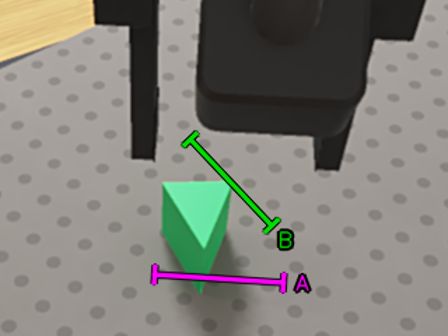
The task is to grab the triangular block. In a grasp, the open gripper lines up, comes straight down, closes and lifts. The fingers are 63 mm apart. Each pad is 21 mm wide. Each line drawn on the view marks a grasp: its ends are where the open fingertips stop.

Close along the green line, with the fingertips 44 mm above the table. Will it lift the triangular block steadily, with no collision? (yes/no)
no
